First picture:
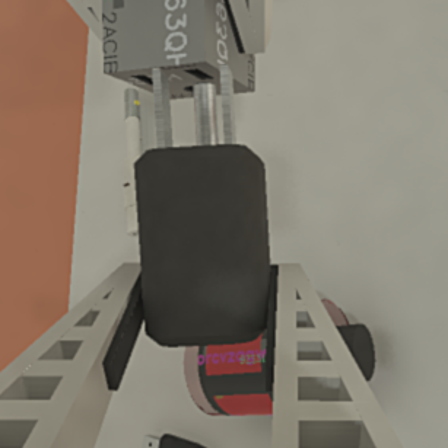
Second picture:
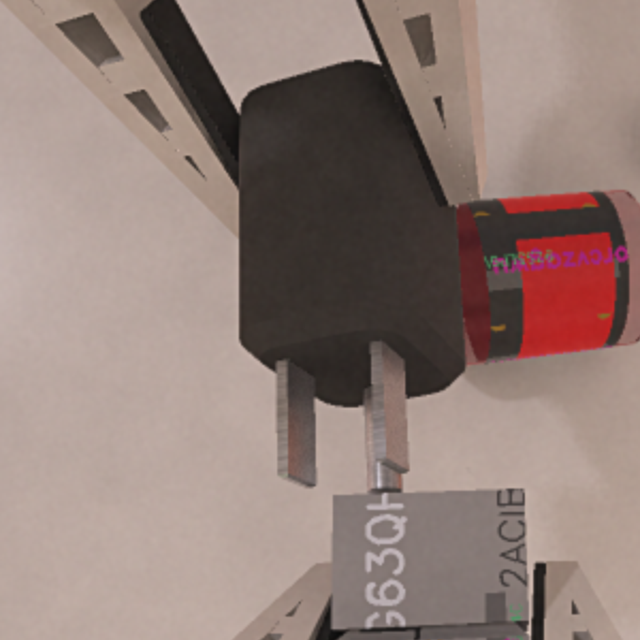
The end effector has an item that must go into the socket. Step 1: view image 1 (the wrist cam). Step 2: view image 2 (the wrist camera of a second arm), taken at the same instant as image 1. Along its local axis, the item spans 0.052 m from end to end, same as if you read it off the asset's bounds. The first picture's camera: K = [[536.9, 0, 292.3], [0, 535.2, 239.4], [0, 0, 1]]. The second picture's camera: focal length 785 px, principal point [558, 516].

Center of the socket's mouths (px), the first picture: [185, 83]
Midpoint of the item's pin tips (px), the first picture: [198, 76]
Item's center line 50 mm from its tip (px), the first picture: [213, 321]
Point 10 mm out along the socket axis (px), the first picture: [185, 127]
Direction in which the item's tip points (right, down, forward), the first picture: [-0.05, -1.00, -0.04]
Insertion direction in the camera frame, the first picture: [-0.01, -1.00, -0.03]
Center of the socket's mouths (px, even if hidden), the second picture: [439, 512]
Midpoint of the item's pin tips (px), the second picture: [364, 485]
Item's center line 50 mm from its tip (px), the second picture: [353, 143]
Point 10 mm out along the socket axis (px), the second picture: [438, 443]
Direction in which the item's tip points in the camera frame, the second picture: [0.08, 0.97, -0.21]
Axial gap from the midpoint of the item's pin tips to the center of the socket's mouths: 1.9 mm
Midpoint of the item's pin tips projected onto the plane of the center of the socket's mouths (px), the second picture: [364, 499]
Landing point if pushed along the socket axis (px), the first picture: [198, 67]
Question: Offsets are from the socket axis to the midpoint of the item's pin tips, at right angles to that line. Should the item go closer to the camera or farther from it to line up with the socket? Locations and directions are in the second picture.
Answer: Farther
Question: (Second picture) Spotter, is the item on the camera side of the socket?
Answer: Yes
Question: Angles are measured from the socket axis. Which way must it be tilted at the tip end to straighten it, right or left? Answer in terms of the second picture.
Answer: left
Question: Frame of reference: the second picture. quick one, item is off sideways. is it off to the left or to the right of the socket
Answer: to the left
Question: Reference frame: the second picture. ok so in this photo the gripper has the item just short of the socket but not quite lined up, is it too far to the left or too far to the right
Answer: too far to the left
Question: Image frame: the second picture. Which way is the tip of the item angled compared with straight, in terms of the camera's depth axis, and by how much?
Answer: Toward the camera, 2°
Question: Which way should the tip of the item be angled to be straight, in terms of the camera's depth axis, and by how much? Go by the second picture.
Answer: Away from the camera, 2°
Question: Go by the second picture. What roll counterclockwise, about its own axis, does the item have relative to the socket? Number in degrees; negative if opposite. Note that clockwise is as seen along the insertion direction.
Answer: -17
